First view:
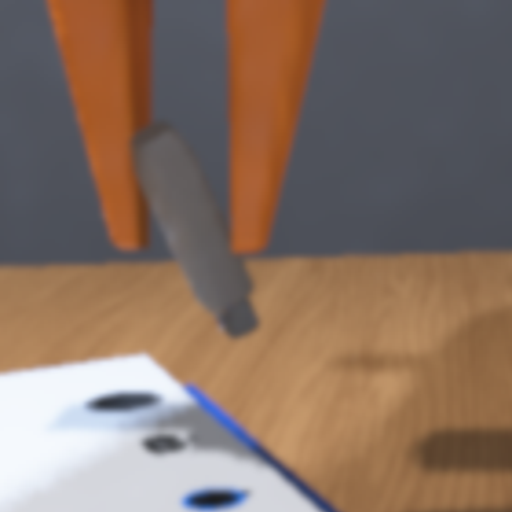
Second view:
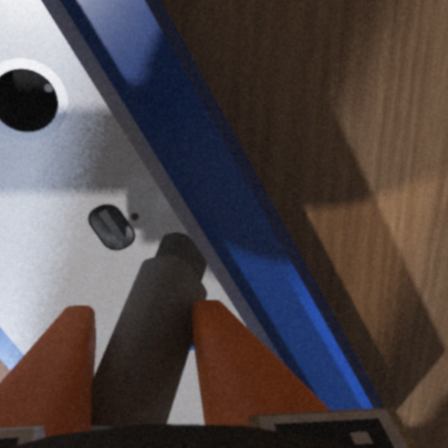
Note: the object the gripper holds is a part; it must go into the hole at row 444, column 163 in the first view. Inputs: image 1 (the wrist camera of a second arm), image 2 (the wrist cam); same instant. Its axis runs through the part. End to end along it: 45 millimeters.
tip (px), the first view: (240, 325)
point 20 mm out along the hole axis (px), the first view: (153, 356)
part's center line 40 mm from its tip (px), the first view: (161, 156)
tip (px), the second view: (184, 251)
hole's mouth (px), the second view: (111, 227)
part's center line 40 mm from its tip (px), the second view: (124, 415)
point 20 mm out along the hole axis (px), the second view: (105, 271)
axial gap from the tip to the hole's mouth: 25 mm
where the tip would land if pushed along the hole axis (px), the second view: (182, 199)
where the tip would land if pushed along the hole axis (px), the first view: (248, 432)
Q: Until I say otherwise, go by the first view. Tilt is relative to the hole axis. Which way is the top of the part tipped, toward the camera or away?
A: toward
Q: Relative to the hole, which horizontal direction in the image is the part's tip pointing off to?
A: Right
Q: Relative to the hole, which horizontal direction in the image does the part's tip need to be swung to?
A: Left
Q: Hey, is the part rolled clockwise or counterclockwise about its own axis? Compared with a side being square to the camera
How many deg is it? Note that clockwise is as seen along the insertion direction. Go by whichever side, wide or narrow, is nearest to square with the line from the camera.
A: Unclear from this view: somewhere between 16 degrees clockwise and 15 degrees counterclockwise. I'd look again from closer, or from another side.
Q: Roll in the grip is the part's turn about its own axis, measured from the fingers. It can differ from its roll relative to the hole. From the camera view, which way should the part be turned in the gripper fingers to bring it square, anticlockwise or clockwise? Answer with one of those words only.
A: clockwise
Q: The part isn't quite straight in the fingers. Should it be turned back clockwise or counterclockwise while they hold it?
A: It should be turned back clockwise, 31 degrees.
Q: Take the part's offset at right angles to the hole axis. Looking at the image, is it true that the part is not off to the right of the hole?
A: No
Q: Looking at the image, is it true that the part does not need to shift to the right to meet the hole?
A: Yes
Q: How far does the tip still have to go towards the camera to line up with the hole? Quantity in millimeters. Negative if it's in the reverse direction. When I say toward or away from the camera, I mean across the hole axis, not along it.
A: 4
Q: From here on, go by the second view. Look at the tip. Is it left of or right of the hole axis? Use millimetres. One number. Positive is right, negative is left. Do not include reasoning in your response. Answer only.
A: 18
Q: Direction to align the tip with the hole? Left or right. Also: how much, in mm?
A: left, 18 mm
